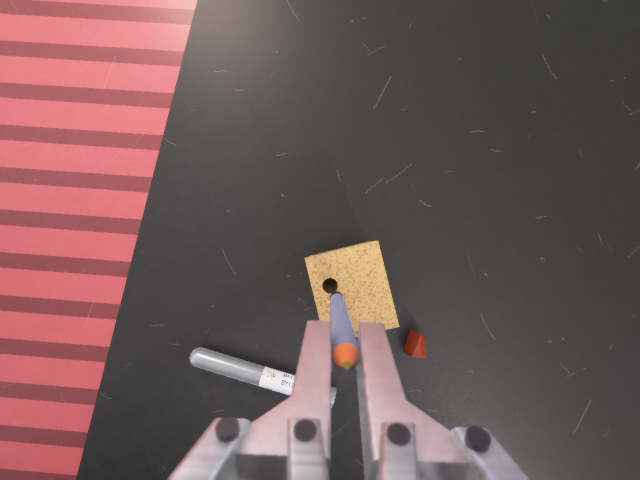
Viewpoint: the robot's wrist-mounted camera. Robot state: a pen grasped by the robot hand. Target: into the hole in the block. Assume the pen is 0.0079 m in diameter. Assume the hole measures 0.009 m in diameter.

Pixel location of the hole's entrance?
(330, 285)

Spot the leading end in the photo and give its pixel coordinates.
(336, 297)

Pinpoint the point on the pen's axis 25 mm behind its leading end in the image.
(337, 304)

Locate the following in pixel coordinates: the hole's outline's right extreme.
(337, 285)

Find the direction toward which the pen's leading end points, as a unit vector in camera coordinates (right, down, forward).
[0.02, 0.02, 1.00]

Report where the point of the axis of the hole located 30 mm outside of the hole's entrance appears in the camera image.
(330, 292)

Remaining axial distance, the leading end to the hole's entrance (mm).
Can't tell exactly from nearly end-on: probably 0 to 21 mm. A look from the side would help.

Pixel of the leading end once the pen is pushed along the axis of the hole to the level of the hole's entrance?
(336, 297)

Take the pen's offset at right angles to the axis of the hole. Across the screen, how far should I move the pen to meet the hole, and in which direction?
3.7 mm to the left

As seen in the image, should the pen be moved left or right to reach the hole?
Left

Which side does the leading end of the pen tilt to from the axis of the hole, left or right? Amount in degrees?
0°

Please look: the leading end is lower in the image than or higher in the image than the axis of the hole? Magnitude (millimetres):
6.6 mm lower

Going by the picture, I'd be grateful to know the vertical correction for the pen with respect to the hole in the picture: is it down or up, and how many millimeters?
Up, 6.6 mm
